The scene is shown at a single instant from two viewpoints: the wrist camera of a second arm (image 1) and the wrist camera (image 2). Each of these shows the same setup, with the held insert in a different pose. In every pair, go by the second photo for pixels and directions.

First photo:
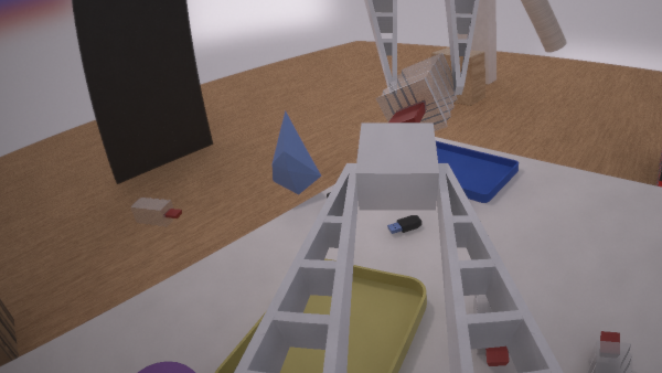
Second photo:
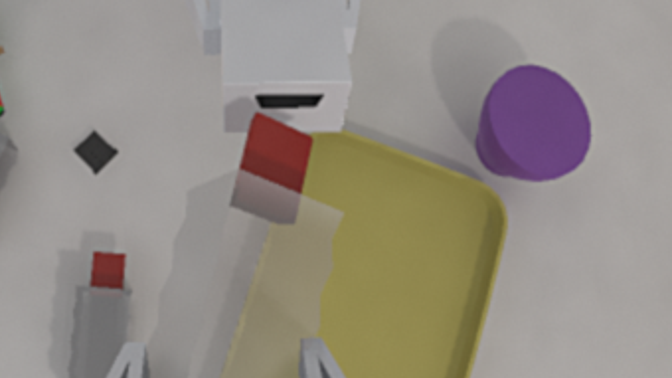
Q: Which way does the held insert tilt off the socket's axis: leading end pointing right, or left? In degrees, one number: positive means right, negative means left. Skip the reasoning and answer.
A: +17

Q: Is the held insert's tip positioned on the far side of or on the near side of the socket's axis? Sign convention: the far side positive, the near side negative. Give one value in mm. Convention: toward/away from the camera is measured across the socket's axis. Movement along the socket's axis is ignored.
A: +0.6

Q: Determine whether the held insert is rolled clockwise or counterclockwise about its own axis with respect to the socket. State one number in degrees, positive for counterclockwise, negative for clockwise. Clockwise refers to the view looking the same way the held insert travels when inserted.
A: -29
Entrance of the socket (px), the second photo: x=289, y=101
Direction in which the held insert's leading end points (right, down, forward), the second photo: [0.24, -0.95, 0.22]
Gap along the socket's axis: 6.7 mm

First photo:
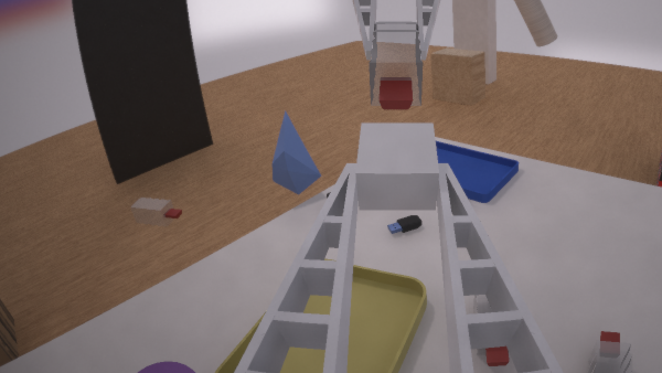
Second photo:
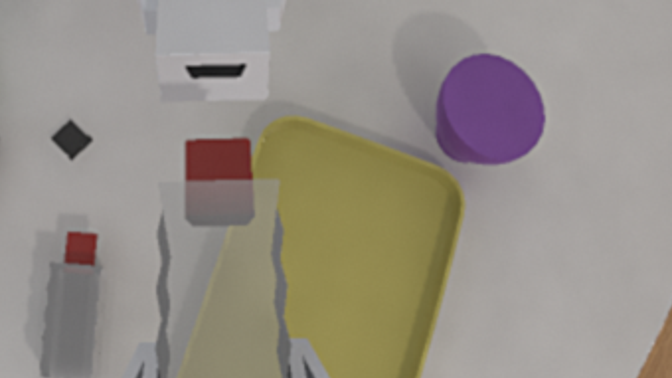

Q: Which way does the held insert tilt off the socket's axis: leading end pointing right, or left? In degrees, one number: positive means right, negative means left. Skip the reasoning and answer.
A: 0

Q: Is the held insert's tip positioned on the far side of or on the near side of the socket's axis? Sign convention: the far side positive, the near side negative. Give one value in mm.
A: 0.0

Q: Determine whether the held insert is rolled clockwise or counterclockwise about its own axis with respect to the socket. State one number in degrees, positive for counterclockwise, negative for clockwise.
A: 0
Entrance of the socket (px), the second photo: x=215, y=71
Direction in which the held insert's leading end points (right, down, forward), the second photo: [-0.02, -0.90, 0.44]
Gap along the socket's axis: 23.4 mm

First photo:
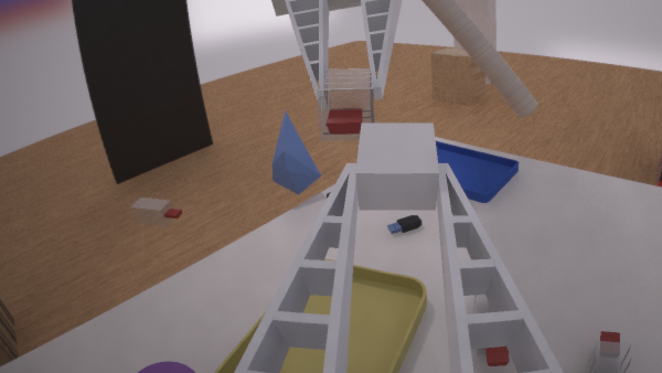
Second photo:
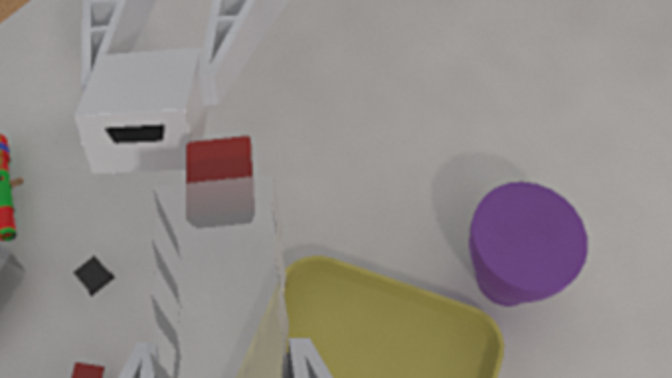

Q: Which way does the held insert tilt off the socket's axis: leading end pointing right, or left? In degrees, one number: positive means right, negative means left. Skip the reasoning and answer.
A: -10

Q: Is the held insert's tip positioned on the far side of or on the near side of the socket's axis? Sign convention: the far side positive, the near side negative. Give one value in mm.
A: -7.5

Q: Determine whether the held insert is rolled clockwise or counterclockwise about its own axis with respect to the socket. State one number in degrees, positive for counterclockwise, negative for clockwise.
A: +1
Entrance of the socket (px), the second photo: x=136, y=134
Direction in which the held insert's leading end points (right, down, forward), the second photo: [-0.02, -0.90, 0.44]
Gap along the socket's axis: 5.5 mm

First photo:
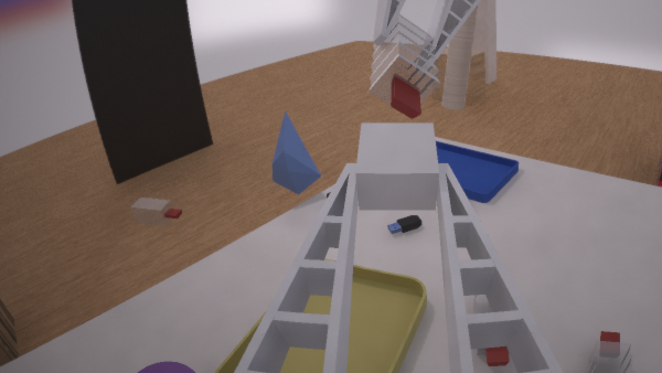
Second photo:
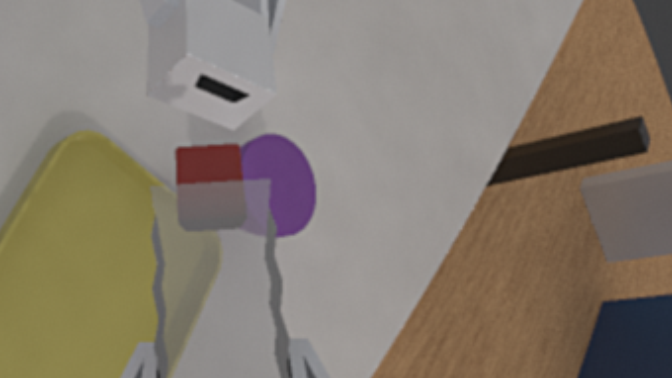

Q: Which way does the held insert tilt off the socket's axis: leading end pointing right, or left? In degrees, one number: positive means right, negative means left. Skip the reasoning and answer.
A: -1

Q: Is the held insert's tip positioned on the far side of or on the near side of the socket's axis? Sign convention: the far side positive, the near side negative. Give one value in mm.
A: -1.8

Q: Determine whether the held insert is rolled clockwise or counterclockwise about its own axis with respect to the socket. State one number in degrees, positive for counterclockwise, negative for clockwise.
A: +37
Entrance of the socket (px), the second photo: x=220, y=89
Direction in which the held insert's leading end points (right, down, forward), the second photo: [-0.07, -0.87, 0.49]
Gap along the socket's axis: 21.1 mm

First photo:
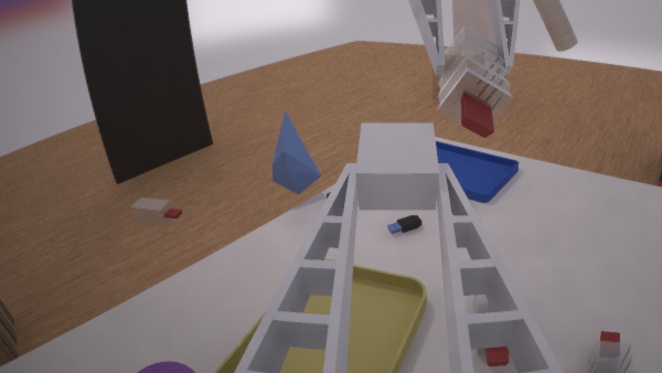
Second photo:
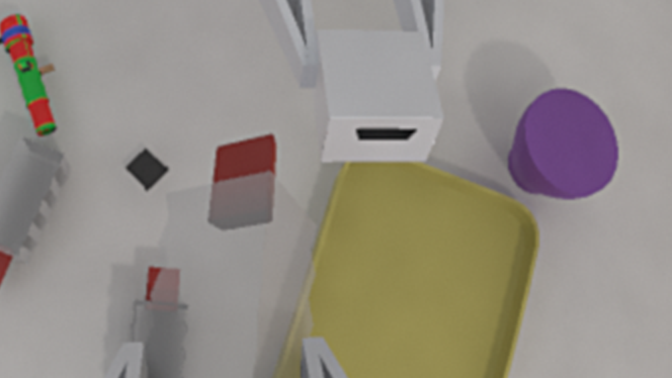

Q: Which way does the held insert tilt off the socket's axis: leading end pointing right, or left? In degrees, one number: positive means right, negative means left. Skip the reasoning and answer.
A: +7

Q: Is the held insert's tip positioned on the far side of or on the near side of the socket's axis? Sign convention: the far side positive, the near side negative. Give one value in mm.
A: -7.3

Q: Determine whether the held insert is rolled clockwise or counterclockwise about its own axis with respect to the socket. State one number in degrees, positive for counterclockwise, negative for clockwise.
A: +29
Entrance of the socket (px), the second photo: x=385, y=134
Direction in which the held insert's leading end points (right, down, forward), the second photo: [0.09, -0.89, 0.44]
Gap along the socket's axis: 3.7 mm

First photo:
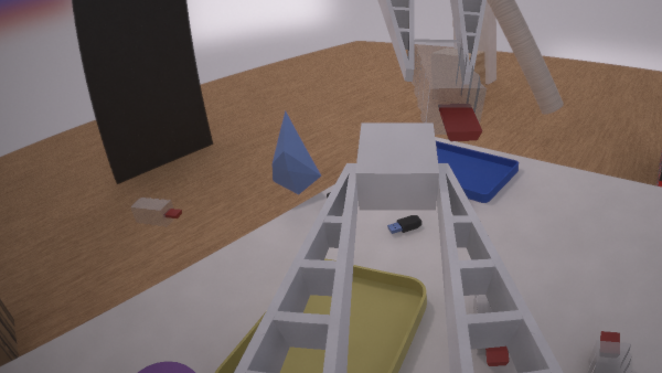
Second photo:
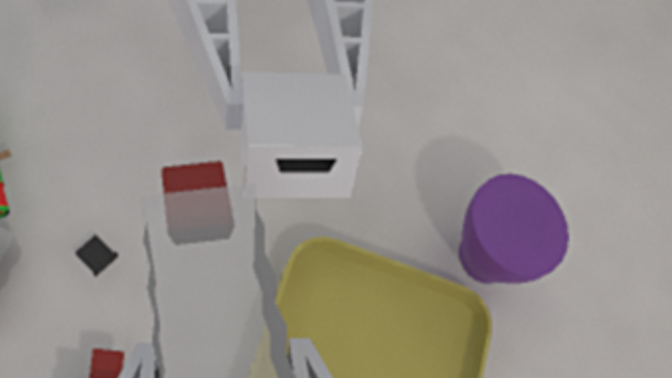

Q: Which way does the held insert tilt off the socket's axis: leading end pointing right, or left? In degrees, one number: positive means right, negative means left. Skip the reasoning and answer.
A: -6

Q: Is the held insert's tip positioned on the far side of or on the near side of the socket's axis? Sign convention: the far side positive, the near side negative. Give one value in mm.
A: -2.5

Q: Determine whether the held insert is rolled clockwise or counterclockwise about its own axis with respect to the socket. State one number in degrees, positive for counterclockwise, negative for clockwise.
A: +3
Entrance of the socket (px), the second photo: x=305, y=165
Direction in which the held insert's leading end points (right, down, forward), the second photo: [-0.13, -0.79, 0.60]
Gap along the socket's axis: 0.9 mm
